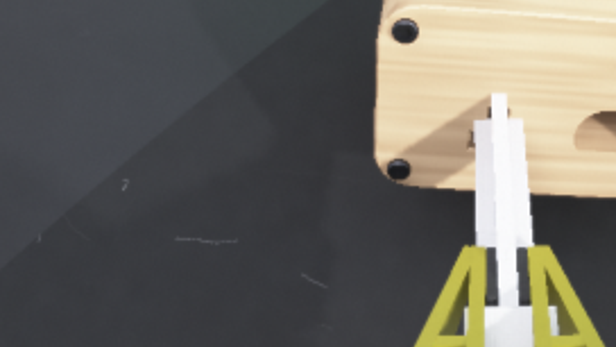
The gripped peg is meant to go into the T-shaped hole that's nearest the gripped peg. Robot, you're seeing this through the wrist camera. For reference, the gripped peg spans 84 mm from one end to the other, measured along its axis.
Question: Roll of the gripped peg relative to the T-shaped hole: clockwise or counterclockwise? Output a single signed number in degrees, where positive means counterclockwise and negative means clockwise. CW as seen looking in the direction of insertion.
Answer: 6

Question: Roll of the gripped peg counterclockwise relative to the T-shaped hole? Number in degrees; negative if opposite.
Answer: 6

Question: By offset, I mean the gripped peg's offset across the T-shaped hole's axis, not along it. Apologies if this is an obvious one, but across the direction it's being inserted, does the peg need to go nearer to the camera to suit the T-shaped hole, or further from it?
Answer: further
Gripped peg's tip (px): (498, 113)
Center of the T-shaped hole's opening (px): (496, 130)
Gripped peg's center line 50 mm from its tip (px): (507, 292)
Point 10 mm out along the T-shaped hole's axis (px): (497, 160)

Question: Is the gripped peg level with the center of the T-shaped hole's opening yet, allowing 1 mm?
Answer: Yes
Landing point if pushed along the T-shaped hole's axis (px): (498, 113)
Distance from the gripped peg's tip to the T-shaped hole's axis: 0.45 cm
